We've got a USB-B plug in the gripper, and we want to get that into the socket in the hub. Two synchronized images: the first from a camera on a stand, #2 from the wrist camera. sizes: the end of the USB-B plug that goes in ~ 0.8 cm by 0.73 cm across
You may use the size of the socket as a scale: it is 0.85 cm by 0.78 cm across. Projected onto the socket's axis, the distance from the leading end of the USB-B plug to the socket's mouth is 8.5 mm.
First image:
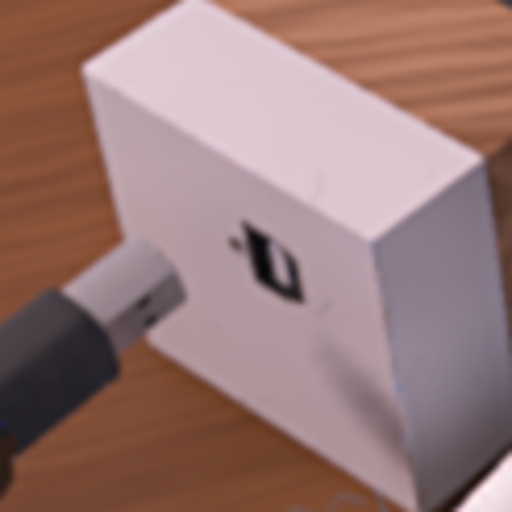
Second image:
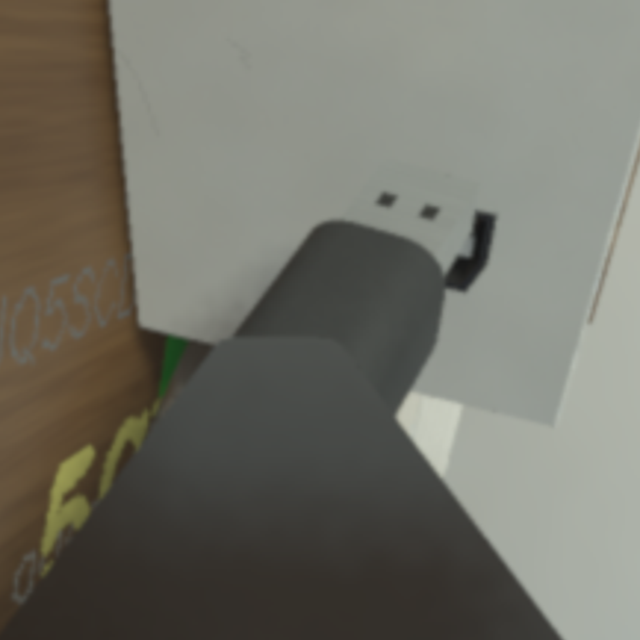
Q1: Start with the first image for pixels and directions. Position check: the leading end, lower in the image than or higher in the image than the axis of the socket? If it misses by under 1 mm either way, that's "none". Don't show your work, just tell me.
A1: higher
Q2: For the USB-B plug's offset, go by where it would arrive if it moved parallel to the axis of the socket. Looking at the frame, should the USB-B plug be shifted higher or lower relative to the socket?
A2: Lower
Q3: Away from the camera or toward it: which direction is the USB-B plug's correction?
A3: Toward the camera.
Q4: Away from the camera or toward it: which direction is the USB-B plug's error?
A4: Away from the camera.
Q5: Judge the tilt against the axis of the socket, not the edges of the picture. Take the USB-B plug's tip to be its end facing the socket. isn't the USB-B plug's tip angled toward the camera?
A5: yes
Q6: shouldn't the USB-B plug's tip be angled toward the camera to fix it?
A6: no
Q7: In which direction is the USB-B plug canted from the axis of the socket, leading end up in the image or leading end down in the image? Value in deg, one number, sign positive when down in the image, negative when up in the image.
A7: -2
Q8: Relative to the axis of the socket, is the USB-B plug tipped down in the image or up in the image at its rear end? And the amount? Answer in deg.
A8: down, 2 degrees
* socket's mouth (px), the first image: [274, 266]
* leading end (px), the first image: [164, 269]
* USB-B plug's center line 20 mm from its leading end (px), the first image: [33, 371]
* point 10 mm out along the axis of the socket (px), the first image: [211, 312]
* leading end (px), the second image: [427, 208]
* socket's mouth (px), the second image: [435, 245]
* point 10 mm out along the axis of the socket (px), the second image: [408, 313]
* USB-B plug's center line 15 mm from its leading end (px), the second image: [358, 313]
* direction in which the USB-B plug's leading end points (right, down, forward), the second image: [0.42, -0.69, 0.60]
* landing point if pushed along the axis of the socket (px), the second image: [450, 150]
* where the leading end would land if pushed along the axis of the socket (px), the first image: [217, 231]
